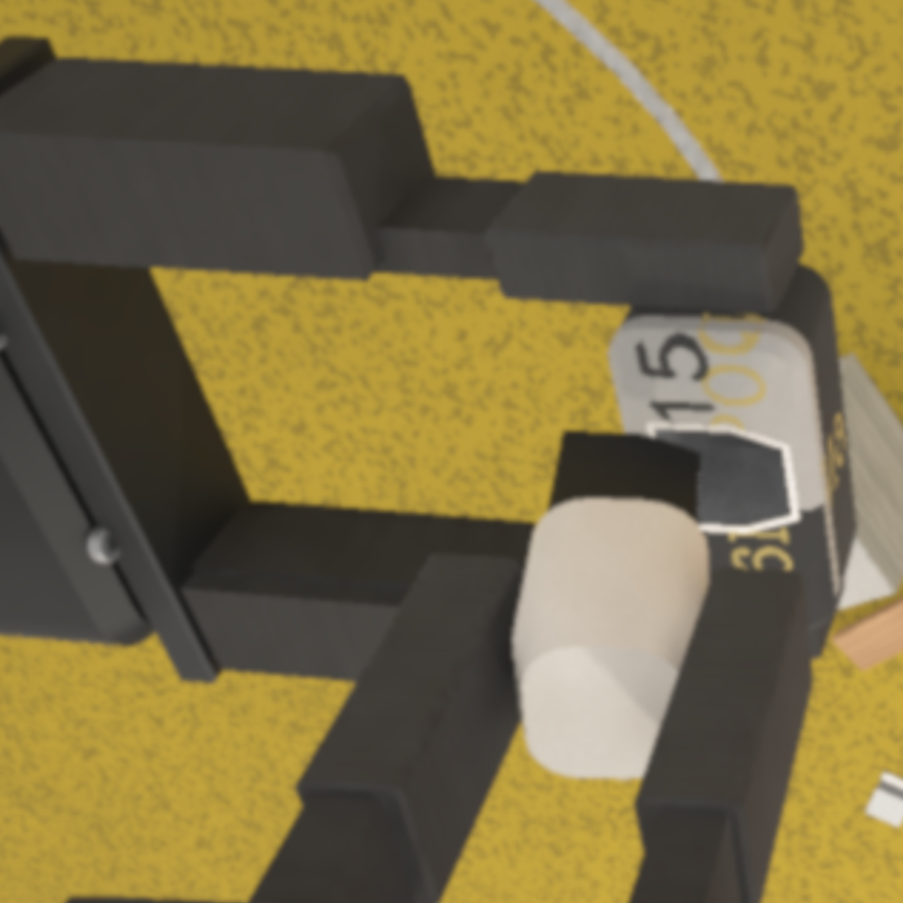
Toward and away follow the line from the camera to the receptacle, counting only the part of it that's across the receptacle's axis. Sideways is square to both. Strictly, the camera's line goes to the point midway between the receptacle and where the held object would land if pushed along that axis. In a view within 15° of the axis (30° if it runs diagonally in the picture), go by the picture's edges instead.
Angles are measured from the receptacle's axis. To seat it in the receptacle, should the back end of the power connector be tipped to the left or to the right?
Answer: left
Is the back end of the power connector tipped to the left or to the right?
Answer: right
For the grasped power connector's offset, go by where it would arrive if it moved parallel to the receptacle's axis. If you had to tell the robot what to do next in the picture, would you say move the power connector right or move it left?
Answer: I'd say move it right.
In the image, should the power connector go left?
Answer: No
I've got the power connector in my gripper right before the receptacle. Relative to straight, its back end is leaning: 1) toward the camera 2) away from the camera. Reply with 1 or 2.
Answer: 1
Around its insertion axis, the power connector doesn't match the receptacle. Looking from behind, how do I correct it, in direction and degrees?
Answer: Counter-clockwise by 9°
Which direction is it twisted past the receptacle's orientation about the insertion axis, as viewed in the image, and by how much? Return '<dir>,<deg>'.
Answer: clockwise,9
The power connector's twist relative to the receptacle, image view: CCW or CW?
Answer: CW
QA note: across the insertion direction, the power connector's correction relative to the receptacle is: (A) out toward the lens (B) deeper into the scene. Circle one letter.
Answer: B
